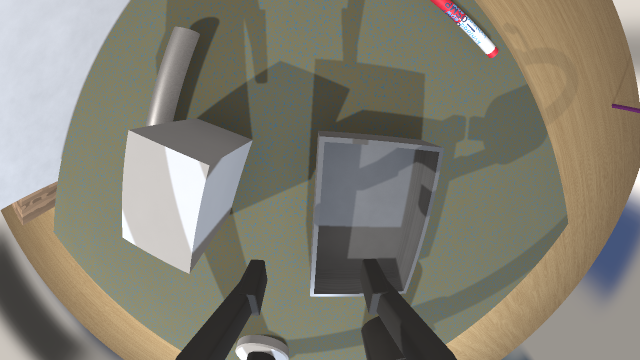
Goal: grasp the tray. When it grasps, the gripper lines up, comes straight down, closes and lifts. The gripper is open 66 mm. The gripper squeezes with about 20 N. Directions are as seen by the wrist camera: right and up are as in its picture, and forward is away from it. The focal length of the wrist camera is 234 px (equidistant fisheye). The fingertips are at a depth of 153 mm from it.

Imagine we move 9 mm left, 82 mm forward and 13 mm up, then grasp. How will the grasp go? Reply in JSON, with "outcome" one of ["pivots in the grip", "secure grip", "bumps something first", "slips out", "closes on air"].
{"outcome": "secure grip"}
